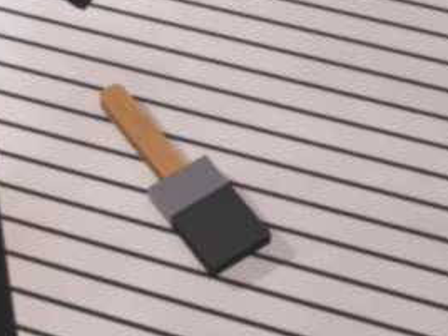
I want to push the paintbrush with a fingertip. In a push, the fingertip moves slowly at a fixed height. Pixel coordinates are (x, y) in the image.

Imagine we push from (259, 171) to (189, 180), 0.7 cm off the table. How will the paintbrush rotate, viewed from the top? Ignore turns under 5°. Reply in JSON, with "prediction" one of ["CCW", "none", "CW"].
{"prediction": "none"}
